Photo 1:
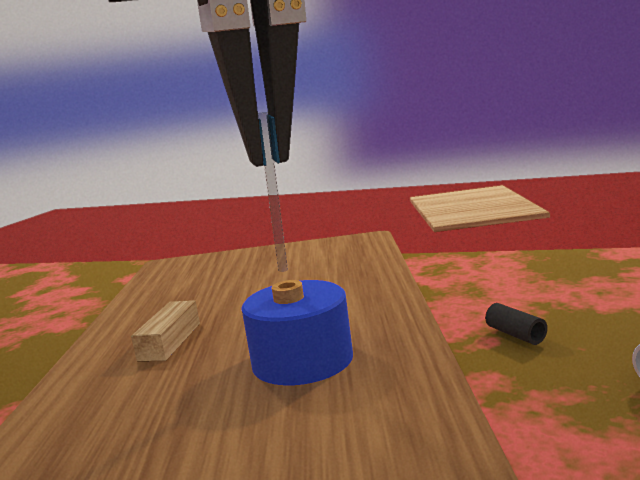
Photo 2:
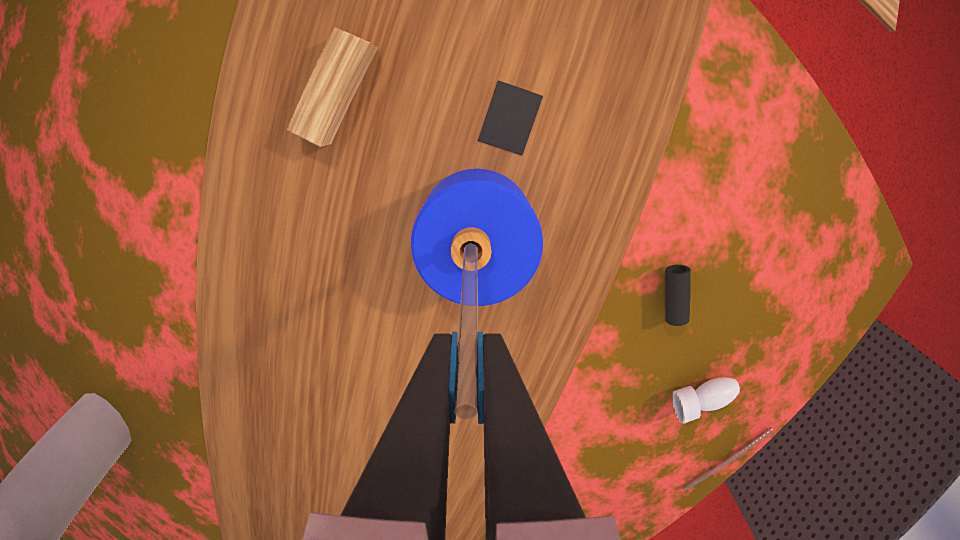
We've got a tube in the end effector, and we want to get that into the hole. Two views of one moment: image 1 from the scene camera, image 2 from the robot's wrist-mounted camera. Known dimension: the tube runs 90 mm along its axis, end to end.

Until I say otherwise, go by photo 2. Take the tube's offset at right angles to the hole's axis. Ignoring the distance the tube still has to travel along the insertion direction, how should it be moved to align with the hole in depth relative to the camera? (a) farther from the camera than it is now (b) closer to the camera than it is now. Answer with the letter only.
a
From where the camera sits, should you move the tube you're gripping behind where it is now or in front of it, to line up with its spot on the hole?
Behind
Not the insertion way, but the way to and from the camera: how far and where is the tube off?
4 mm too close to the camera
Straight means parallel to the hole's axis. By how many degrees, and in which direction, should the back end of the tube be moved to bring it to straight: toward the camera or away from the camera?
7°, toward the camera
